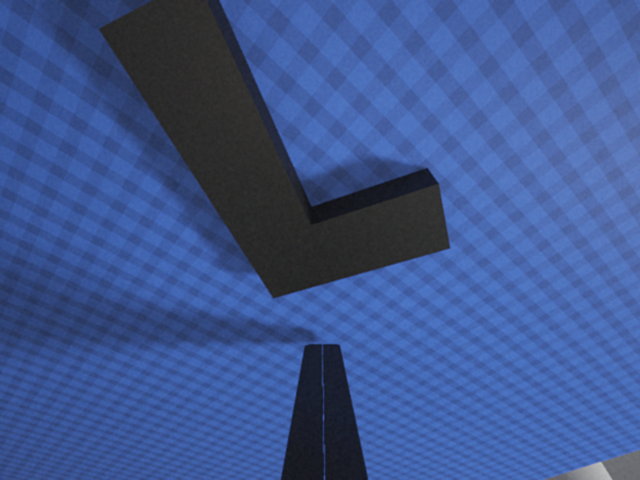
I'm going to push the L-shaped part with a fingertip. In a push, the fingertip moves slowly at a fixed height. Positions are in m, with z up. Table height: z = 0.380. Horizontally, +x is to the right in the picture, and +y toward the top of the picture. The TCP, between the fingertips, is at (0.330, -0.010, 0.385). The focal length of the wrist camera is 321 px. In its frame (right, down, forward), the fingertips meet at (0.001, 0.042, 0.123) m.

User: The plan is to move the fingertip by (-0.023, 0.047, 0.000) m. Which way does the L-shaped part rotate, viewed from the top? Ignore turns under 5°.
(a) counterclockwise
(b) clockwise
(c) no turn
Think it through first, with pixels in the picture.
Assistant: The push goes from (322, 348) to (247, 252).
In the picture, it goes mostly up.
The center of mass is at (292, 192).
The push's line passes left of the center of mass.
Pushing up, left of the center of mass, turns it clockwise.
Answer: b
